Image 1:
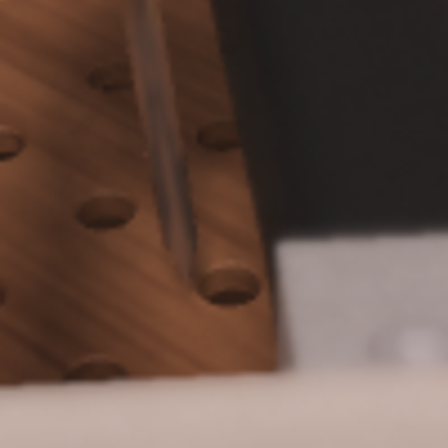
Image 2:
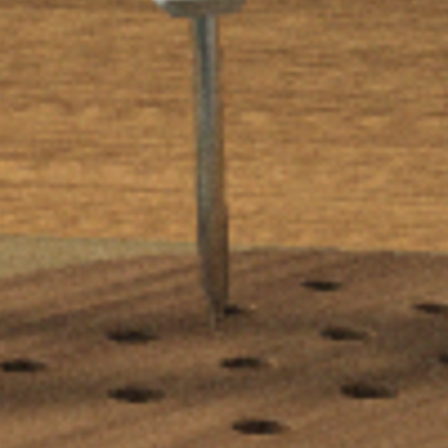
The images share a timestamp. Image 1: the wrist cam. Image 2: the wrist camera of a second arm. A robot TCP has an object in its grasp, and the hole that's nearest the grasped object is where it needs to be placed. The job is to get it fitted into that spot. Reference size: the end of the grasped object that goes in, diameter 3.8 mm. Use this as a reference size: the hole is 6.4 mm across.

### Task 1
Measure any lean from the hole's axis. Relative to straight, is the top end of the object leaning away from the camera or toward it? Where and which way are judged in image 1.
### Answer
It leans 2 degrees toward the camera.
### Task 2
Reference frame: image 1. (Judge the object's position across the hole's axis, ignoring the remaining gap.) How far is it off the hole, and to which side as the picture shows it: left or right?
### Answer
4 mm to the left
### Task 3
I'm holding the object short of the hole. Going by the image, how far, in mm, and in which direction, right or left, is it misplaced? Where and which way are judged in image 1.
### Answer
4 mm, left
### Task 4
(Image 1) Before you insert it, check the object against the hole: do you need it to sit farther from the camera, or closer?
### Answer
Farther
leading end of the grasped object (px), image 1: [187, 283]
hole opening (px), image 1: [229, 283]
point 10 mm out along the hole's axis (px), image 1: [224, 201]
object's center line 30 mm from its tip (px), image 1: [144, 34]
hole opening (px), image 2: [247, 362]
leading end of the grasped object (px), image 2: [217, 329]
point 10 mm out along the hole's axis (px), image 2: [248, 280]
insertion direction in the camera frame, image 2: [0.01, 0.94, 0.33]
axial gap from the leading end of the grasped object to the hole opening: 3 mm
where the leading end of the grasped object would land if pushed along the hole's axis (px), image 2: [217, 353]
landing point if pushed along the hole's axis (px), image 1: [189, 307]
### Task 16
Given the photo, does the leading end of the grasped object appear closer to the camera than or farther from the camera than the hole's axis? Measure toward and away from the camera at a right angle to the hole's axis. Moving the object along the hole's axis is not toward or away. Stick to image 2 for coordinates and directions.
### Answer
farther
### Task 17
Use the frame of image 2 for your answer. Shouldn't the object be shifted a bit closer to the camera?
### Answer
Yes
